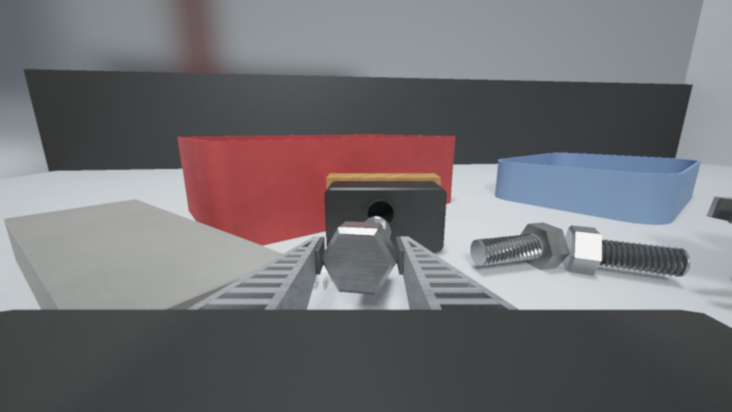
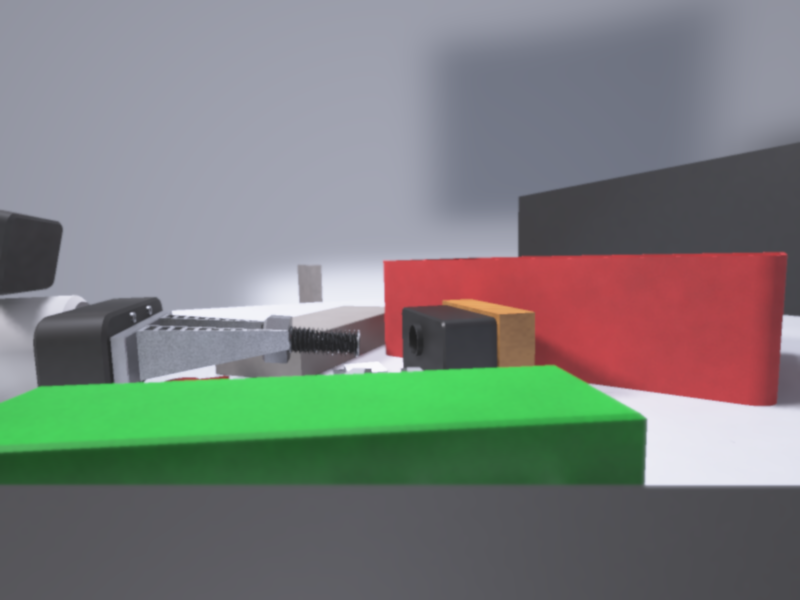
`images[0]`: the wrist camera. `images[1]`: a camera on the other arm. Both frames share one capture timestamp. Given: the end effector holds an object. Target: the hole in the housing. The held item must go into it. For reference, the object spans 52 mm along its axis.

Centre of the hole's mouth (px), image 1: [380, 213]
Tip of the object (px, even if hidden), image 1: [376, 231]
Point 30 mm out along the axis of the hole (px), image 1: [383, 228]
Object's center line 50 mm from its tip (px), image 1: [357, 260]
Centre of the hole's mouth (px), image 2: [413, 339]
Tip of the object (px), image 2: [359, 343]
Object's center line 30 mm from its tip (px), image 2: [306, 340]
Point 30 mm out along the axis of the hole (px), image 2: [362, 343]
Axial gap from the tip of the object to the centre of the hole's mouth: 31 mm
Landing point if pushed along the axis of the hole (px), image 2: [411, 340]
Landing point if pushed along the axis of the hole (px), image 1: [375, 215]
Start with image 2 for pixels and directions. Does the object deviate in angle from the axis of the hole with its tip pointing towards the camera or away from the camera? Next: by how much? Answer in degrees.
Towards, 8 degrees
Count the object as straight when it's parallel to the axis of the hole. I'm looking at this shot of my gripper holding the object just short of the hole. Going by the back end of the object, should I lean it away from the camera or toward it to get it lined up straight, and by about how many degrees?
Toward the camera, 8°
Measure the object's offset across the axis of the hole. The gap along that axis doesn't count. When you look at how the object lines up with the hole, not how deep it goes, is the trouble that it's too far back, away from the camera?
Yes
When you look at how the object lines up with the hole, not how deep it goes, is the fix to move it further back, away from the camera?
No
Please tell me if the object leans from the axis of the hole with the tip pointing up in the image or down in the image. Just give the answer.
Down
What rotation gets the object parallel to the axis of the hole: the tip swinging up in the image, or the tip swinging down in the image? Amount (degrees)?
Up, 8 degrees
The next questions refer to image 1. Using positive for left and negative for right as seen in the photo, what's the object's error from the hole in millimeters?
+4 mm
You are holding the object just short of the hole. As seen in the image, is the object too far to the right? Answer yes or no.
No
